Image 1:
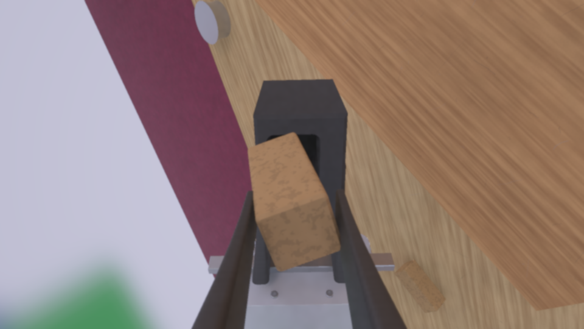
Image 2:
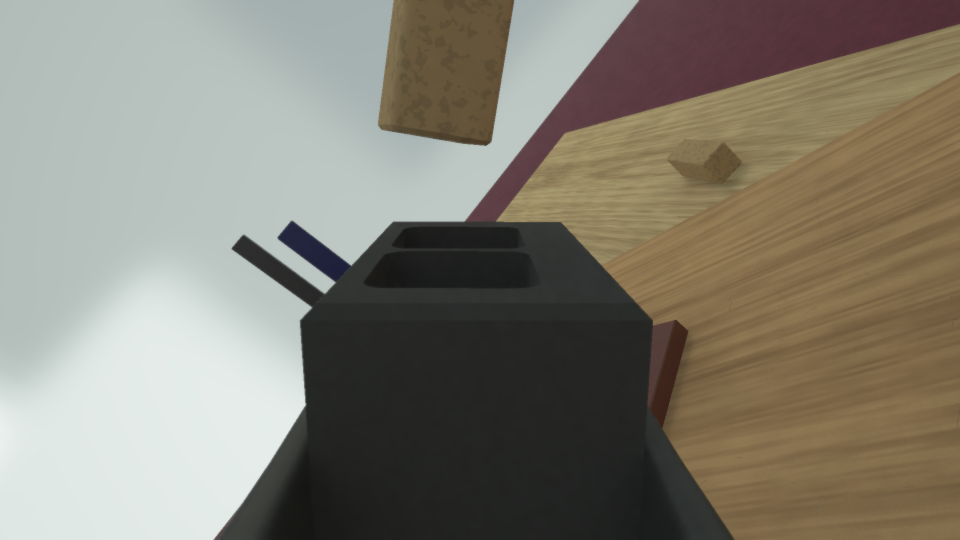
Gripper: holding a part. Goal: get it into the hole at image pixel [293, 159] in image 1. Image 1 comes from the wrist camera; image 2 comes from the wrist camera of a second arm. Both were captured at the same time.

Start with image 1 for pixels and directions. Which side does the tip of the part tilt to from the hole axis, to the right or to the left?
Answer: left
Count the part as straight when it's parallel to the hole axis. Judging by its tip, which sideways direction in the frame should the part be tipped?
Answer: Right
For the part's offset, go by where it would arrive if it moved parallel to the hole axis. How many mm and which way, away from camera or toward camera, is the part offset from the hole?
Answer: 7.7 mm toward the camera.
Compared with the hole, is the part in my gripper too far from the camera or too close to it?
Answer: It's too close to the camera.
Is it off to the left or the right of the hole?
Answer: left
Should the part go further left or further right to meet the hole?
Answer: right
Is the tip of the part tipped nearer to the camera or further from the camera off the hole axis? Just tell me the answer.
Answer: further
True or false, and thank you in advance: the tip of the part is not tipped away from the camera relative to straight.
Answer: False
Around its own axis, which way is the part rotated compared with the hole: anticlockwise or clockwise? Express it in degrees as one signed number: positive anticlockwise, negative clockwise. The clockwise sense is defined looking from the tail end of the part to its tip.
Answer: 16
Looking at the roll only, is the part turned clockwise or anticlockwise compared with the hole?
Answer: anticlockwise
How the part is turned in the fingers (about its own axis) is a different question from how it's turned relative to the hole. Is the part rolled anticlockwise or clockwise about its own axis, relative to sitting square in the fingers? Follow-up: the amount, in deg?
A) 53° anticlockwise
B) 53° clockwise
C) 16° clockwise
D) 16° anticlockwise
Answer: D
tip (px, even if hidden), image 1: [278, 161]
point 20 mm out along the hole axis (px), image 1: [293, 181]
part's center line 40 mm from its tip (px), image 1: [296, 217]
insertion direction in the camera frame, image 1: [0.00, -0.44, 0.90]
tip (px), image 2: [431, 137]
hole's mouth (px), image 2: [459, 236]
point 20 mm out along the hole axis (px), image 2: [459, 127]
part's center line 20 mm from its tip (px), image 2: [446, 31]
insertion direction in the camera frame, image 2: [0.00, 0.98, 0.21]
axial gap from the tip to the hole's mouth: 18.2 mm
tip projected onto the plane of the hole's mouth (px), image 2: [432, 229]
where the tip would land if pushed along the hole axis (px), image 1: [280, 142]
